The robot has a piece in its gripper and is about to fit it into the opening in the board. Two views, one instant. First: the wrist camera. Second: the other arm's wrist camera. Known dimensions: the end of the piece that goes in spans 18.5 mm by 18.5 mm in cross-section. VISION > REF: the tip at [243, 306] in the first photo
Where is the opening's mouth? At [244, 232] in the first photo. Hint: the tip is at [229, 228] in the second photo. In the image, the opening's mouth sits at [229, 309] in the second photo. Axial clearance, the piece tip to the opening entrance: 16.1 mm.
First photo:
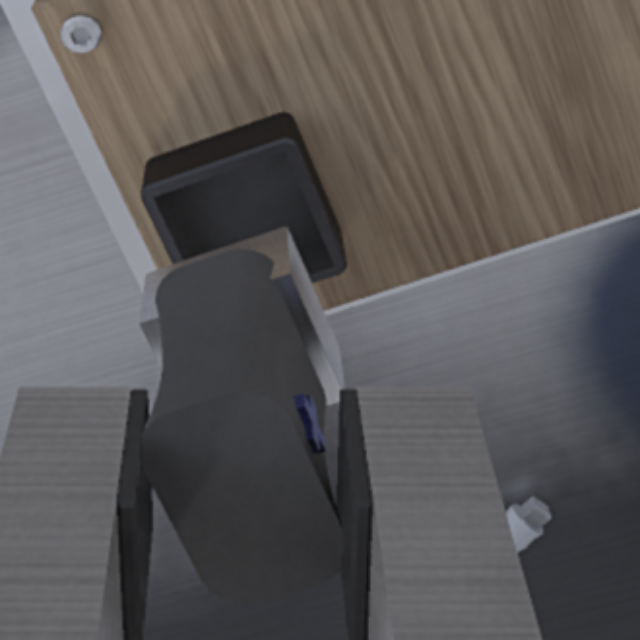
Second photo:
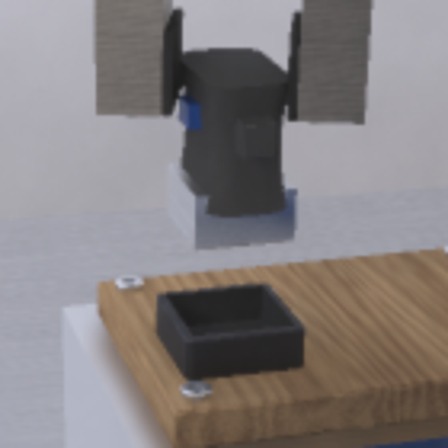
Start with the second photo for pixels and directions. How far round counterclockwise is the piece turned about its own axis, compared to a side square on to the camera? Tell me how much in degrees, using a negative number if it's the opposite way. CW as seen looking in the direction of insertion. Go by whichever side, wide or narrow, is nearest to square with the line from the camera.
+17.6
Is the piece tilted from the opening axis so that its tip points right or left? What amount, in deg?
0.0 degrees
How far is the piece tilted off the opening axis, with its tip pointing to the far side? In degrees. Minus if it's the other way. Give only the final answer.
0.0
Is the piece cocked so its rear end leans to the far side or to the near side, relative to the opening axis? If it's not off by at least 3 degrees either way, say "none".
none
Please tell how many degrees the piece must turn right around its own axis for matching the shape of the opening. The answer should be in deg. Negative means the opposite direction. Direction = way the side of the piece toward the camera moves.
0.0
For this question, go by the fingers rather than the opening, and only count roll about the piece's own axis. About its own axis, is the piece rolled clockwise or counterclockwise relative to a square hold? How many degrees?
counterclockwise, 21.1 degrees
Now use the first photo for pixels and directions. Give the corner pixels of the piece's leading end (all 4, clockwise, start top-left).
[151, 271], [284, 226], [333, 339], [204, 381]
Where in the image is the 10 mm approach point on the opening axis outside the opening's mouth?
[245, 276]
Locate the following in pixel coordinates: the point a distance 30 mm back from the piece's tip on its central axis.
[244, 501]
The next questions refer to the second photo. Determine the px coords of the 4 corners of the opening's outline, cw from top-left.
[165, 294], [262, 285], [295, 325], [193, 336]
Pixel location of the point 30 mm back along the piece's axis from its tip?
[233, 66]
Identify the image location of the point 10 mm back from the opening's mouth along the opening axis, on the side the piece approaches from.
[230, 260]
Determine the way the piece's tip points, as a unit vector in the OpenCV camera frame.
[0.00, 0.90, 0.44]
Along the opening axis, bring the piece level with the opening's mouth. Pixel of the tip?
[227, 309]
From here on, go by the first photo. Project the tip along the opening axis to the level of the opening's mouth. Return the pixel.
[242, 232]
